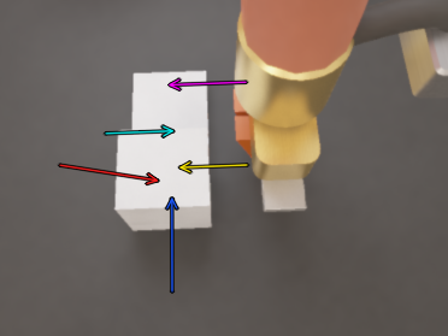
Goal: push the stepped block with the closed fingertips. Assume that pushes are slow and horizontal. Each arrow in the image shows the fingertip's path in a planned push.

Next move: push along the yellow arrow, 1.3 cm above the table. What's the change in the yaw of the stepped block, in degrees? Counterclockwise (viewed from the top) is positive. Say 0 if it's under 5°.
0
